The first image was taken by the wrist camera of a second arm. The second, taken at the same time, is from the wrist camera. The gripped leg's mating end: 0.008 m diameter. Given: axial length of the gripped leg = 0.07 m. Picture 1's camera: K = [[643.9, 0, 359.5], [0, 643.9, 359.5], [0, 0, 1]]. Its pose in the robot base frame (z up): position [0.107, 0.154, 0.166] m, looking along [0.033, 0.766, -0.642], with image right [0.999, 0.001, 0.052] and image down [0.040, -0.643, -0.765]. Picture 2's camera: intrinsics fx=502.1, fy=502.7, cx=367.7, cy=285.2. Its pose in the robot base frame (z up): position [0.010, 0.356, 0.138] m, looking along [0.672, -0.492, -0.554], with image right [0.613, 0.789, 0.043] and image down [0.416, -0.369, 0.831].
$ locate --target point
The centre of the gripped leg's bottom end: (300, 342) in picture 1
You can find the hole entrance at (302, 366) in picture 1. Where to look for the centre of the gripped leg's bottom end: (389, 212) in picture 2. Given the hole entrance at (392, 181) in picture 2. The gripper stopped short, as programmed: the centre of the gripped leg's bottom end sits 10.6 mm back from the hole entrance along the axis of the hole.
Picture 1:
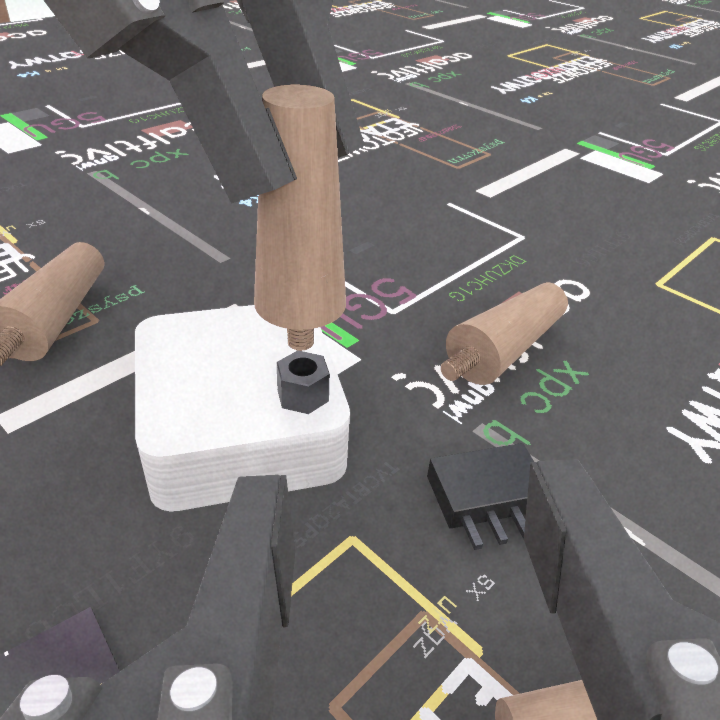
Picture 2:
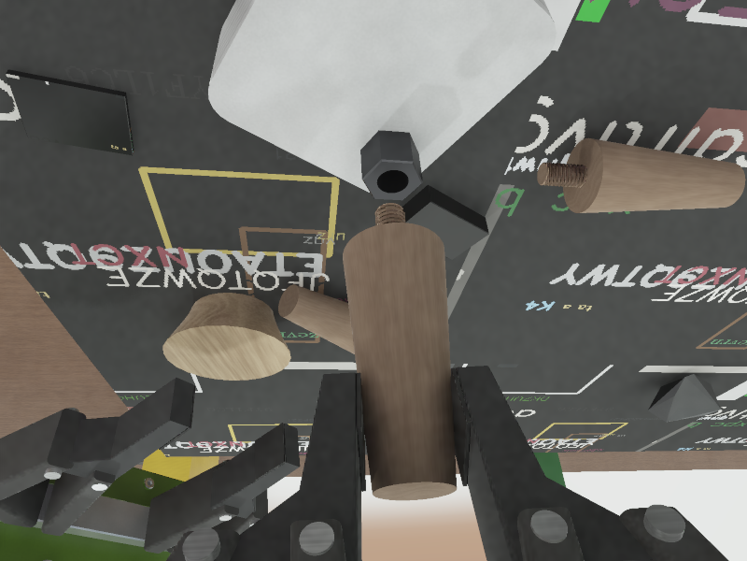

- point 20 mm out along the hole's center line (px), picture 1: (302, 313)
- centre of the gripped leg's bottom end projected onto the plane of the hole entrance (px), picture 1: (301, 370)
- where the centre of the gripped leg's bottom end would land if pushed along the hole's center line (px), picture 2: (387, 183)
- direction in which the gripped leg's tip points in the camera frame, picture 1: [-0.05, 0.77, 0.64]
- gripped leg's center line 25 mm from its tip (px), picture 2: (396, 291)
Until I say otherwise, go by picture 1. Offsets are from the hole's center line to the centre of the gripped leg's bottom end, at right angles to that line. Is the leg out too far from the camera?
No
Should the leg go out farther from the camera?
Yes
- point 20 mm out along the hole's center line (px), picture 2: (398, 238)
